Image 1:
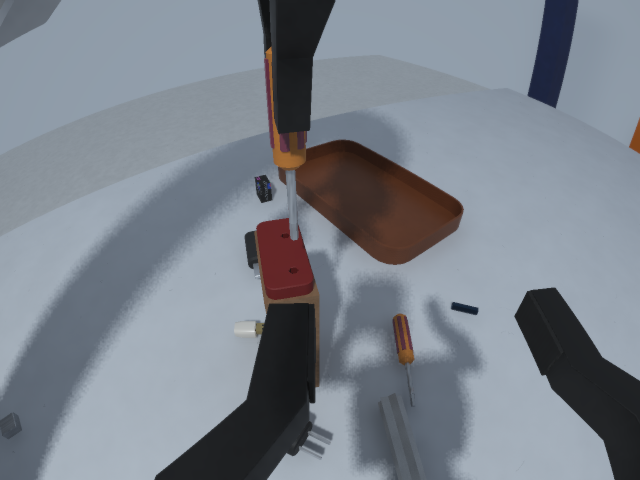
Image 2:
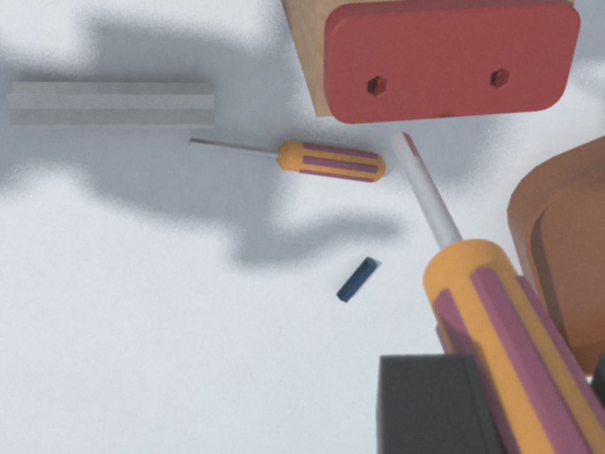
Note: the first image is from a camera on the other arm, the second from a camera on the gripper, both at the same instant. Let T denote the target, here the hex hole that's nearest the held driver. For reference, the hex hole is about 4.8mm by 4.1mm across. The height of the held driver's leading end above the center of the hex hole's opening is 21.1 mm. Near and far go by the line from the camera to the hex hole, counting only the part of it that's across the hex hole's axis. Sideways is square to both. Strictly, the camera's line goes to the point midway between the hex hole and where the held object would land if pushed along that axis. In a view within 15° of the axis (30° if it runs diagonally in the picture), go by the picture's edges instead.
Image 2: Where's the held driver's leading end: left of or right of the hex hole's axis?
Left

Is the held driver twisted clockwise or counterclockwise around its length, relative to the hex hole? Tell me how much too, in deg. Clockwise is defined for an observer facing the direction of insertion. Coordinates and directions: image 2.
1° counterclockwise

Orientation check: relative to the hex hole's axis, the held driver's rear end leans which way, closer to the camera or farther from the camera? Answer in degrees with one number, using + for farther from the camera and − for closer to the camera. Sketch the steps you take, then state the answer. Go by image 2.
Tip at (400, 139)
50 mm back along its center line: (486, 317)
If it were straight, that would be at (489, 318)
The difference has a component of 2.0 px closer to the camera
At about 5.02 px/mm, that's 2.0 / 5.02 = 0.4 mm
Its rear end leans asin(0.4 / 50) = 0° that way
Answer: 0

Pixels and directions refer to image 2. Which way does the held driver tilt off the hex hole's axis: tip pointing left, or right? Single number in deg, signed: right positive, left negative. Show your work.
Tip at (400, 139)
50 mm back along its center line: (486, 317)
If it were straight, that would be at (489, 318)
The difference has a component of 2.2 px left
At about 7.59 px/mm, that's 2.2 / 7.59 = 0.3 mm
Its rear end leans asin(0.3 / 50) = 0° that way
Answer: 0

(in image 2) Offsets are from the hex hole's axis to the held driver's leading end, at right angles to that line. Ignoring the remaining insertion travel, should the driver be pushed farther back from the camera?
No.

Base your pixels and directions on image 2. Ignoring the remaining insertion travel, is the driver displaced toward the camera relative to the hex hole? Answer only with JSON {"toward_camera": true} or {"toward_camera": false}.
{"toward_camera": false}
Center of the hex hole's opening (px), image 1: (293, 270)
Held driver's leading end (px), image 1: (294, 238)
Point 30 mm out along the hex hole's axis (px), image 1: (290, 223)
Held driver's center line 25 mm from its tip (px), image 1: (291, 193)
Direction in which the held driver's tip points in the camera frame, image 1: [0.00, 0.75, 0.66]
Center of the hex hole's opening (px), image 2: (377, 86)
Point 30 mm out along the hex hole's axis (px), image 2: (412, 155)
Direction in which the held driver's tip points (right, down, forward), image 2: [-0.11, -0.58, 0.80]
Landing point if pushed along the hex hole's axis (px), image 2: (377, 93)
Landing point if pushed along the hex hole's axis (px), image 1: (296, 269)
